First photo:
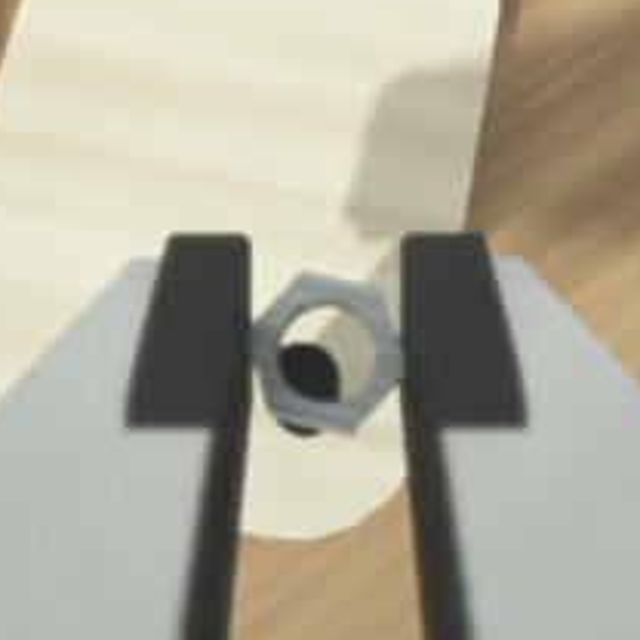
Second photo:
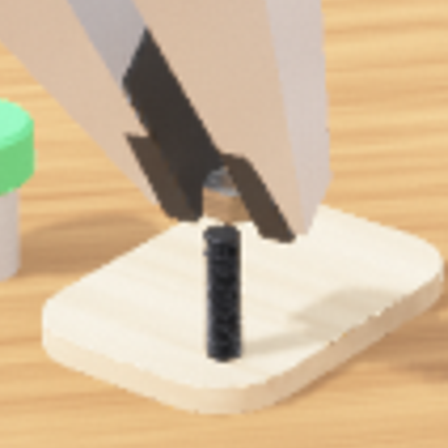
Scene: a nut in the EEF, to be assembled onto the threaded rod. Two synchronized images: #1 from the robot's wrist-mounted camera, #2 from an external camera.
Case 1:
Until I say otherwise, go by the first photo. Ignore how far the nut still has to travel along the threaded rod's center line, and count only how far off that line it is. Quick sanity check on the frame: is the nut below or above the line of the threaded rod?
Above

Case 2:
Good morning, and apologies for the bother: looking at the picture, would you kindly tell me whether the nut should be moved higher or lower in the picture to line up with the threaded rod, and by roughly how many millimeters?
Lower, by 1.4 mm

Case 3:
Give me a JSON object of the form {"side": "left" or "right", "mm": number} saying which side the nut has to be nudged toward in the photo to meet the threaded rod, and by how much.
{"side": "left", "mm": 2.0}

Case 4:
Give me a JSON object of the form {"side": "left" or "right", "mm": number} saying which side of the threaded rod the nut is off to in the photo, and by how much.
{"side": "right", "mm": 2.0}

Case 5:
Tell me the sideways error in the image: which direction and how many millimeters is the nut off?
Right, 2.0 mm
